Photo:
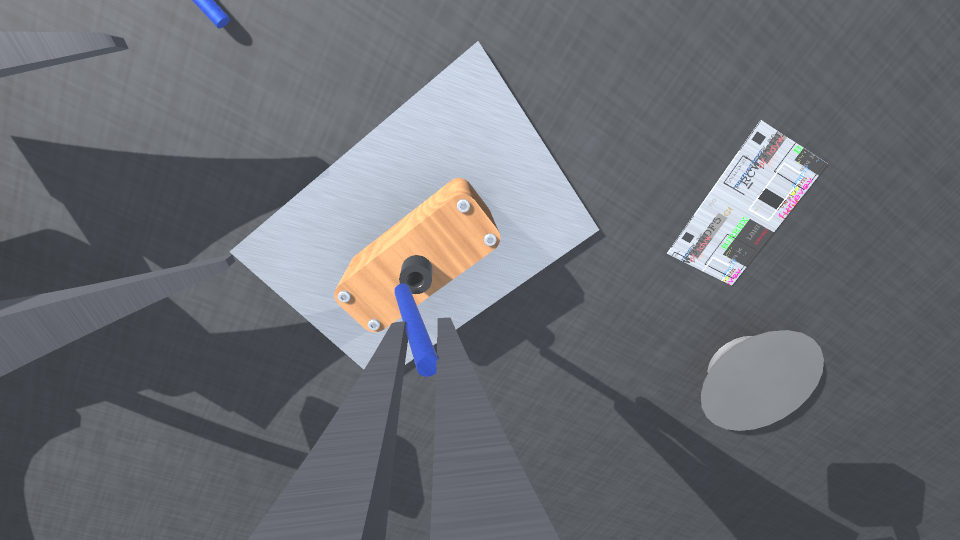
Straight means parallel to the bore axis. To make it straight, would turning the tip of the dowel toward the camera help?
Yes

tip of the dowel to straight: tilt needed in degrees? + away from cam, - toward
-8°

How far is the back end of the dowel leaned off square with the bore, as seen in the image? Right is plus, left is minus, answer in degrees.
11°

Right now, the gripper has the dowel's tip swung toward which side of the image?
Left

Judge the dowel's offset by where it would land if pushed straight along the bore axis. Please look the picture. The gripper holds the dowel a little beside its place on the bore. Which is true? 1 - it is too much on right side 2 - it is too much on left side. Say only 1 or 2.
2

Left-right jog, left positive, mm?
-4.9 mm

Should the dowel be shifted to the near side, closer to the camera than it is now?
Yes

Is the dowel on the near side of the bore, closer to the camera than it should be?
No

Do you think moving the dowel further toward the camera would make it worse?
No
